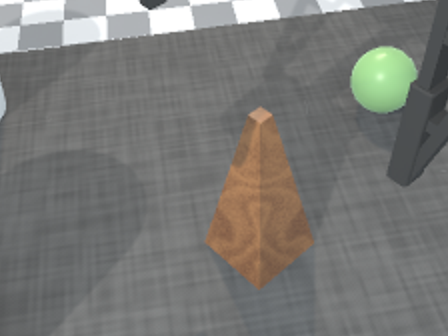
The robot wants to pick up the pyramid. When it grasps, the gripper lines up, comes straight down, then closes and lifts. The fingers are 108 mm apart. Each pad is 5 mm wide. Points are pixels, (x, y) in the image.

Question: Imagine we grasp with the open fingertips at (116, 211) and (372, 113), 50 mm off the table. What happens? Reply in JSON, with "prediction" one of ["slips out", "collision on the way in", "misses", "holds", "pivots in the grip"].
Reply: {"prediction": "holds"}
